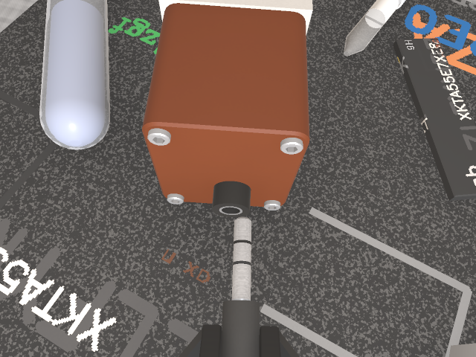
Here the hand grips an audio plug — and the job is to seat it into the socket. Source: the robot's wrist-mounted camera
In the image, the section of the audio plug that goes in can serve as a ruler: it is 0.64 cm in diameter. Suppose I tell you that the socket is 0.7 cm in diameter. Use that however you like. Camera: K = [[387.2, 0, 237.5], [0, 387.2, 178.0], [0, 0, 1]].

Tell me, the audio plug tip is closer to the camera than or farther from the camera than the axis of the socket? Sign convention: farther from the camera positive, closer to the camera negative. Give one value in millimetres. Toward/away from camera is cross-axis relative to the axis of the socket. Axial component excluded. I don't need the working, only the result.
-2.3
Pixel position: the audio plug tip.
(242, 219)
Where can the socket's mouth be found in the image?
(230, 210)
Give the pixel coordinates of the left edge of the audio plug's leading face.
(236, 218)
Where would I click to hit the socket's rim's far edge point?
(230, 213)
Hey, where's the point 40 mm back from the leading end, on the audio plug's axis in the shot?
(240, 335)
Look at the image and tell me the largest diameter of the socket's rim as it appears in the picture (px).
18 px
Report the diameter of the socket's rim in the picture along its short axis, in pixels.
7 px
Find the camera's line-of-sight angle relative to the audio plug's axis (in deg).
69°
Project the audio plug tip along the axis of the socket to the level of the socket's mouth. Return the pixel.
(243, 209)
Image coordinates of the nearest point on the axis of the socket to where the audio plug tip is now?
(230, 220)
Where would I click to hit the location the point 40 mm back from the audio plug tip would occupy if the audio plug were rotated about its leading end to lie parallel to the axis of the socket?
(237, 335)
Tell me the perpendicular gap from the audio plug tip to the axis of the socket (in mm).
5.2 mm
